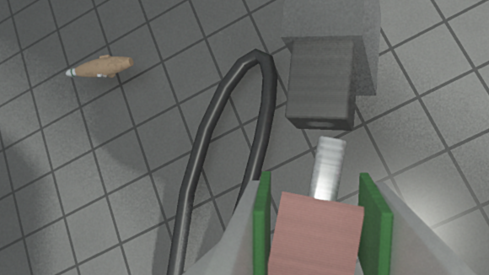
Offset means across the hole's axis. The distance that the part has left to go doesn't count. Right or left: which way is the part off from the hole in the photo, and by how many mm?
Right, 3.6 mm

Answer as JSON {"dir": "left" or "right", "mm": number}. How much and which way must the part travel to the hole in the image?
{"dir": "left", "mm": 3.6}

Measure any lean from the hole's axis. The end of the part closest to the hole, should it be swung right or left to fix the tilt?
It should be swung left.

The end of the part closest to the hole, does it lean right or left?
It leans right.

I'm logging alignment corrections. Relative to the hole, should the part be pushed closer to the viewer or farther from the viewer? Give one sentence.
It should be pushed farther from the viewer.
